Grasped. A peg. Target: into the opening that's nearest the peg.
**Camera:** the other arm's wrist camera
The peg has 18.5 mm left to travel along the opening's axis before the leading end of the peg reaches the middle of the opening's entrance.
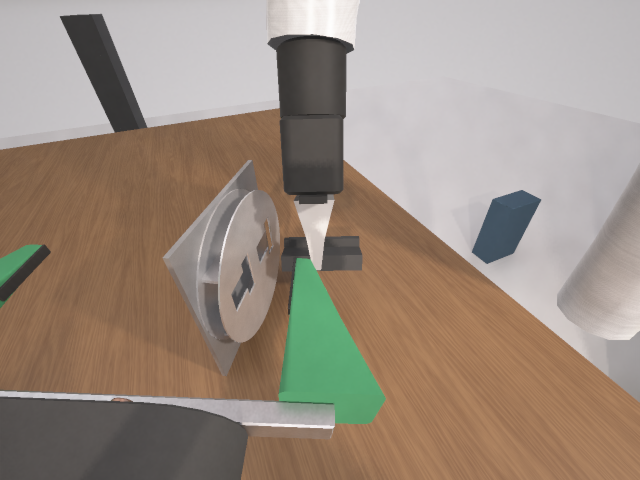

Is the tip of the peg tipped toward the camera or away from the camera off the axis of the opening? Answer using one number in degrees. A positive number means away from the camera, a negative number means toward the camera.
-8
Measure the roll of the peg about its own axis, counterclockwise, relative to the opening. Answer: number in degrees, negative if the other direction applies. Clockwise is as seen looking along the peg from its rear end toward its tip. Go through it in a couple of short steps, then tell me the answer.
Across its tip, its midline runs from (282, 242) to (284, 272)
Matched to the opening, that would run from (281, 245) to (285, 269)
So it's rolled about 21° clockwise
=> -21
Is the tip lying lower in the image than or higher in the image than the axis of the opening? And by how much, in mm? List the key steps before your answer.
Tip at (283, 257), opening at (265, 243)
Gap along the axis ≈ 18.5 mm
Pushed straight in, it lands at (267, 256)
Its miss has a component of 12.7 px down in the image
Scale that way ≈ 0.94 px/mm
Offset = 12.7 / 0.94 = 13.5 mm
=> lower, 13.5 mm
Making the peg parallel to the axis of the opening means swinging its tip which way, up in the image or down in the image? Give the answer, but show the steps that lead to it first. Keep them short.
Tip at (283, 257)
50 mm back along its center line: (330, 256)
If it were straight, that would be at (329, 262)
The difference has a component of 5.5 px up in the image
At about 0.95 px/mm, that's 5.5 / 0.95 = 5.8 mm
Its rear end leans asin(5.8 / 50) = 7° that way, so its tip points down in the image
=> up
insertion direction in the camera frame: [-0.98, -0.09, 0.16]
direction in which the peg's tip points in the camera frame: [-1.00, 0.02, 0.02]
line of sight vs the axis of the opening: 70 deg
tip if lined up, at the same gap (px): (282, 244)
